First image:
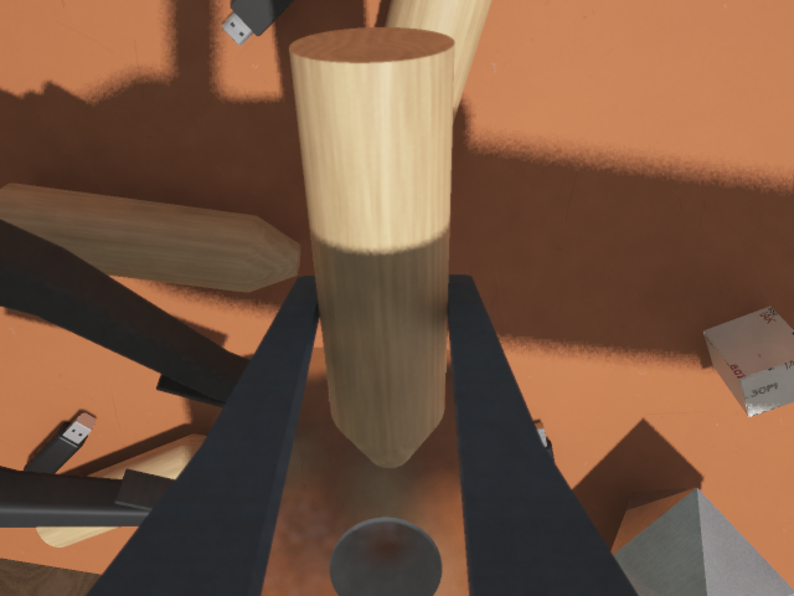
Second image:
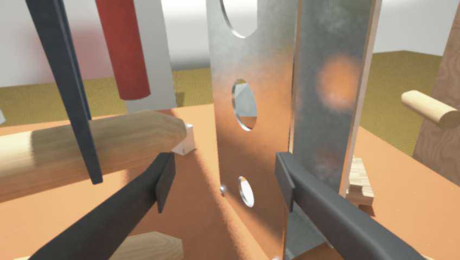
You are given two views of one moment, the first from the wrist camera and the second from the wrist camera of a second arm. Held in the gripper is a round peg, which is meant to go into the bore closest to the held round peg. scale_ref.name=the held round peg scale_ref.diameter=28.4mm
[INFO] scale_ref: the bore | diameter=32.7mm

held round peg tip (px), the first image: [389, 451]
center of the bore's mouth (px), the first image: [385, 564]
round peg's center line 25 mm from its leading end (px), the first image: [386, 380]
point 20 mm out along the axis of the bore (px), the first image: [386, 519]
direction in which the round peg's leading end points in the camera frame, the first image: [0.02, 0.83, 0.56]
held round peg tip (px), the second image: [183, 128]
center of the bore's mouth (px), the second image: [243, 105]
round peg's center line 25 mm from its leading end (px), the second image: [138, 138]
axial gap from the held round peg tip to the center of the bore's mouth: 39.3 mm
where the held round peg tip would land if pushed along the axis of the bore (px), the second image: [243, 114]
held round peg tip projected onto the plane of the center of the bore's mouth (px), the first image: [387, 545]
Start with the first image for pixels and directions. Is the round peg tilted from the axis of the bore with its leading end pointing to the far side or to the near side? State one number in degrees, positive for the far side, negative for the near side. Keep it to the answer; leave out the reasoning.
2
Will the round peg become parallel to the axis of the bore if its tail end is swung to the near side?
no
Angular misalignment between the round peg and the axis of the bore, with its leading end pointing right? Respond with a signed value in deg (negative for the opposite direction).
3
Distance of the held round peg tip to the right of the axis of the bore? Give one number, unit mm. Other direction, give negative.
0.3
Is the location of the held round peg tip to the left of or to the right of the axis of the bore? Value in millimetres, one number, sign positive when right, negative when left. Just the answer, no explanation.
0.3
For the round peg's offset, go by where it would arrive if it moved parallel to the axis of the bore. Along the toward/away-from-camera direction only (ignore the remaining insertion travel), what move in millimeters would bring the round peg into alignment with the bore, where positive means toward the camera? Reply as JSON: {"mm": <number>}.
{"mm": 6.3}
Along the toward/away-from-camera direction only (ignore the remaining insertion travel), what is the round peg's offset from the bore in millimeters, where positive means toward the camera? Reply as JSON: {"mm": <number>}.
{"mm": -6.3}
